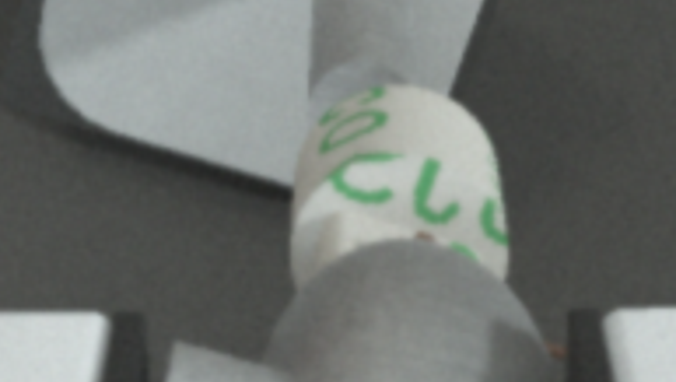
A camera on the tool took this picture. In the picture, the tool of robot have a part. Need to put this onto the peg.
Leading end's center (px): [395, 181]
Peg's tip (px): [362, 114]
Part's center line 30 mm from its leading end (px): [402, 340]
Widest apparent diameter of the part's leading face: 203 px
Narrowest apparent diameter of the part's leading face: 188 px
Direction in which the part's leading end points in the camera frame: [0.02, -0.52, 0.85]
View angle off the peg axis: 21°
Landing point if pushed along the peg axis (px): [392, 112]
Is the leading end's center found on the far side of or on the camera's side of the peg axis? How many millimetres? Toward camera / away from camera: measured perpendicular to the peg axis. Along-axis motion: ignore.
Camera's side, 0.1 mm
